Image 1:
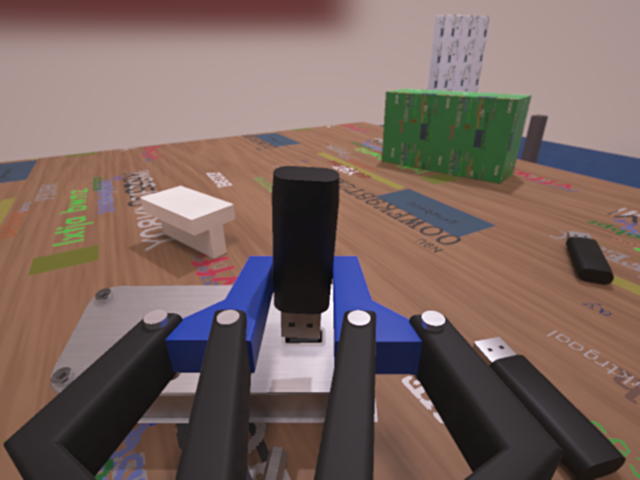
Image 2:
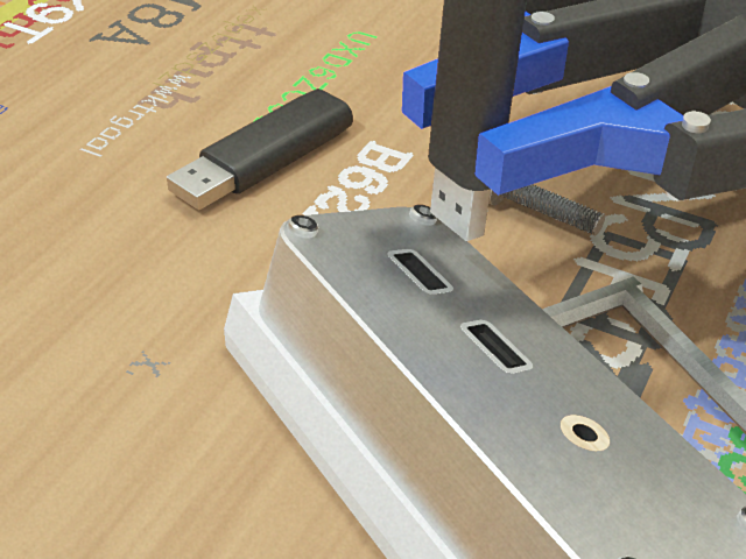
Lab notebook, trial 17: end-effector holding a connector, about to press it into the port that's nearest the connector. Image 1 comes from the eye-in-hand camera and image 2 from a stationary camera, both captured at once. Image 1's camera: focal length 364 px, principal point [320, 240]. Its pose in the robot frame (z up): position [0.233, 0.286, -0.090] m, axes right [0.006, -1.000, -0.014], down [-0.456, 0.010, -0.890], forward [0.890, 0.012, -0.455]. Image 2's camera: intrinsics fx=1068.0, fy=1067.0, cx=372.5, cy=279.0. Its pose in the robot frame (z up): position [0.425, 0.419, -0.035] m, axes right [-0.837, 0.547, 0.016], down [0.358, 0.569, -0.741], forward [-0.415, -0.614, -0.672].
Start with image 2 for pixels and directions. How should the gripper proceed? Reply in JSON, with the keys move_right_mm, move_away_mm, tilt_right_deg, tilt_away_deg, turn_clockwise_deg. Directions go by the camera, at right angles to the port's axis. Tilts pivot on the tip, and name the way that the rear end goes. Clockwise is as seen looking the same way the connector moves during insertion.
{"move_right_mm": -3.6, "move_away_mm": -3.5, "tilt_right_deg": 11, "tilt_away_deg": 7, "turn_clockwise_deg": -1}
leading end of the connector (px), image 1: [300, 332]
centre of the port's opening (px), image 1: [303, 336]
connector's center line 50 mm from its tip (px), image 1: [306, 184]
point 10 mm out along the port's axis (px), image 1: [302, 320]
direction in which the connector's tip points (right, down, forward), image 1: [-0.05, 0.84, 0.54]
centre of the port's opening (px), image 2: [420, 271]
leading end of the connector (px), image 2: [456, 224]
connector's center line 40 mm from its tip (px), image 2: [480, 30]
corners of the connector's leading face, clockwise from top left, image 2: [429, 212], [447, 207], [484, 236], [466, 242]
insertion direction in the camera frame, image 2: [-0.28, 0.81, 0.51]
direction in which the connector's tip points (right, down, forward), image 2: [-0.06, 0.81, 0.58]
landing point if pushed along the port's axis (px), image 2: [439, 269]
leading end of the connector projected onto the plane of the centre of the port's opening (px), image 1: [302, 349]
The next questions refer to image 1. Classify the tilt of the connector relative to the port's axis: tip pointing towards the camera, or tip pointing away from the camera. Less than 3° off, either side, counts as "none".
towards
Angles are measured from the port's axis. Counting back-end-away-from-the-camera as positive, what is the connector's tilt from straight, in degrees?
12 degrees
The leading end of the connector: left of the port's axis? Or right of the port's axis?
left
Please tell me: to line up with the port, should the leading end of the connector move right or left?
right
